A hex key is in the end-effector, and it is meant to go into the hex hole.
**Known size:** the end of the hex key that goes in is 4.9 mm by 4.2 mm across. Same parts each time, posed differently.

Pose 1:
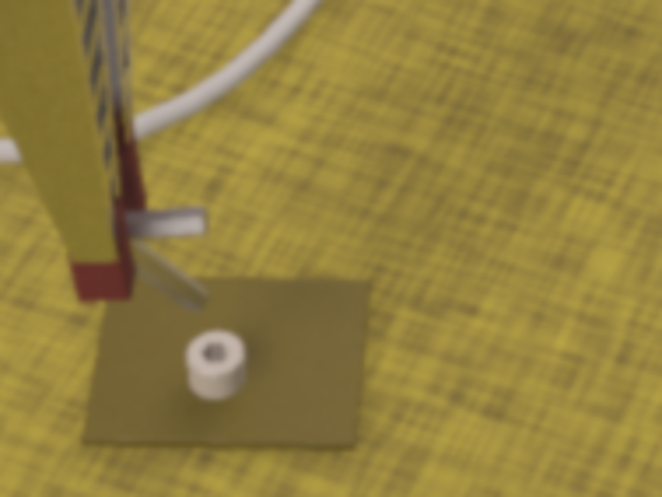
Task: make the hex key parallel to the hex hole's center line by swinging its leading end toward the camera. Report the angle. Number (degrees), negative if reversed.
25
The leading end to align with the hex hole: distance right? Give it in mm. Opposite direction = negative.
3
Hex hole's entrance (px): (215, 351)
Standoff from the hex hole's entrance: 13 mm

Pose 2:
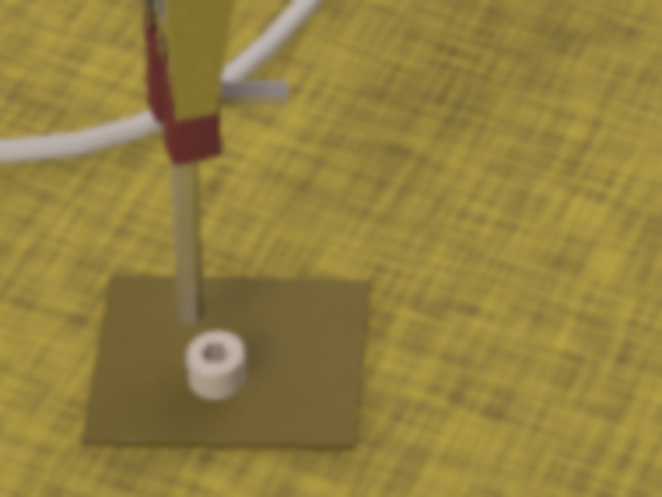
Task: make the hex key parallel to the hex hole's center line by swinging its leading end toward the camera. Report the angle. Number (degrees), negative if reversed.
-8
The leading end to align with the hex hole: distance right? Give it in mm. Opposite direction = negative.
4
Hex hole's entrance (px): (215, 351)
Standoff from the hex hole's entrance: 0 mm

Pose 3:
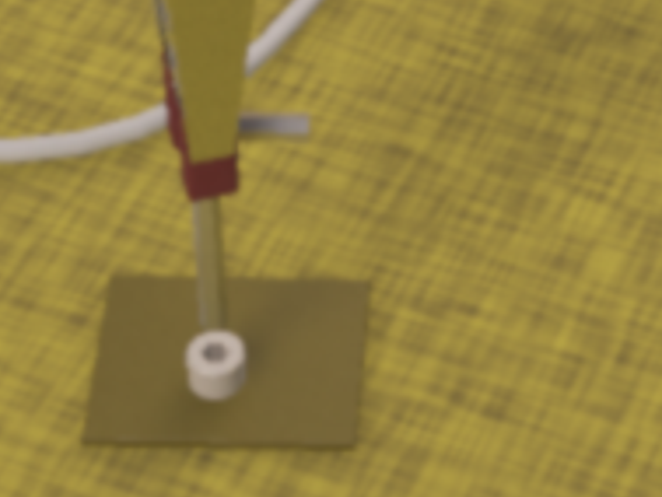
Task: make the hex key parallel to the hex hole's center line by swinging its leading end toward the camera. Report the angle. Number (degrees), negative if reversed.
0
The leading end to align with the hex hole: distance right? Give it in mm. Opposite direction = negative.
0
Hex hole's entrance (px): (215, 351)
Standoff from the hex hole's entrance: 8 mm

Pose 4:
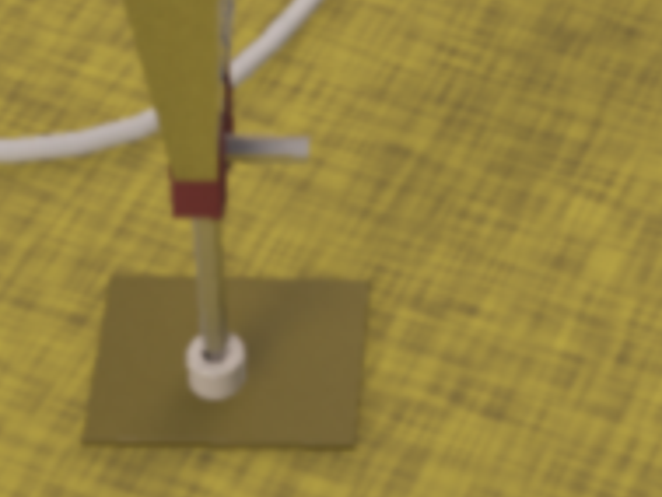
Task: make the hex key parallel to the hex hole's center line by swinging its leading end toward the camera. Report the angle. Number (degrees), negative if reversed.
0
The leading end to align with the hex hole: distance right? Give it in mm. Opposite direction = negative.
0
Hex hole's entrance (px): (215, 351)
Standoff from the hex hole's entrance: 2 mm

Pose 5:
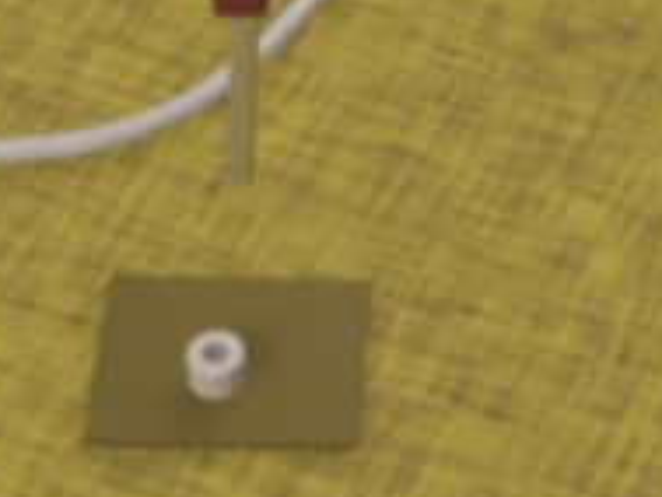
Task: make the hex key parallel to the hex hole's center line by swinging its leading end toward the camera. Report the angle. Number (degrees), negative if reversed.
-6
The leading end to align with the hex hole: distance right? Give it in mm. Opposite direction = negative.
-6
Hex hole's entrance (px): (215, 351)
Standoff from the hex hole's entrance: 43 mm

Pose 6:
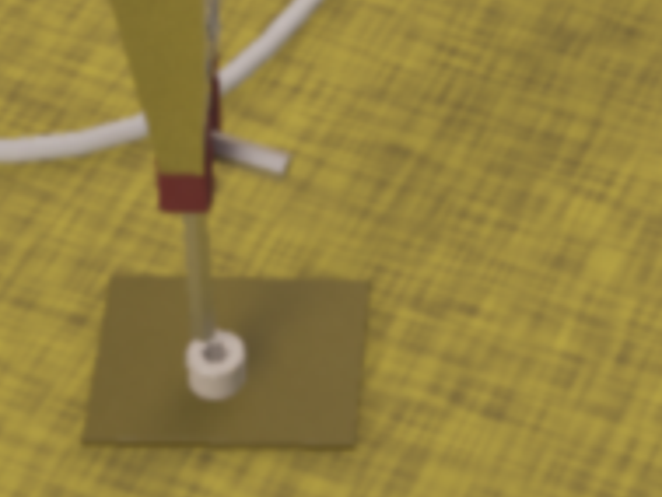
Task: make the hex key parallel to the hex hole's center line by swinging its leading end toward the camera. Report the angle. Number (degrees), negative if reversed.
0
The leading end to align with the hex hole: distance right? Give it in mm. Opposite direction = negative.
2
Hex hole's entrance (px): (215, 351)
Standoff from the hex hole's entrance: 5 mm
